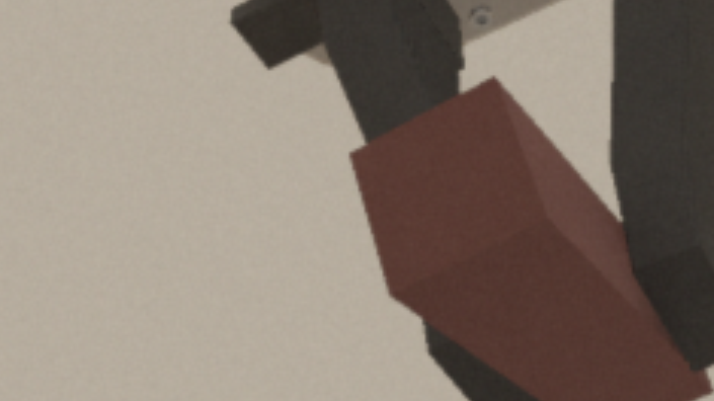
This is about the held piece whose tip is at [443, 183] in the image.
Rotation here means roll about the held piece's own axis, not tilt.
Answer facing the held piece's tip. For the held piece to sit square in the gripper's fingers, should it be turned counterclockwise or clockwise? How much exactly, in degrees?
4 deg clockwise
